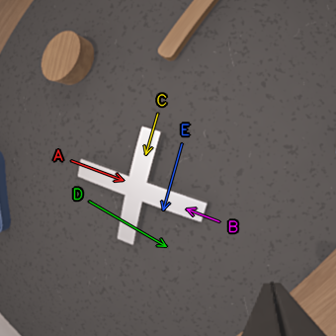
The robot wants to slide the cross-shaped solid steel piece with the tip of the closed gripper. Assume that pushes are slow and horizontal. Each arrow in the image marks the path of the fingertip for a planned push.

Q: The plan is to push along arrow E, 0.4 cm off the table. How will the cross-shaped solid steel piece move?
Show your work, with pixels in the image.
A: The push goes from (181, 143) to (163, 209).
In the image, it goes mostly down.
The center of mass is at (137, 187).
The push's line passes right of the center of mass.
Pushing down, right of the center of mass, turns it clockwise.
Answer: It slides, and turns clockwise by about 20° (seen from above).
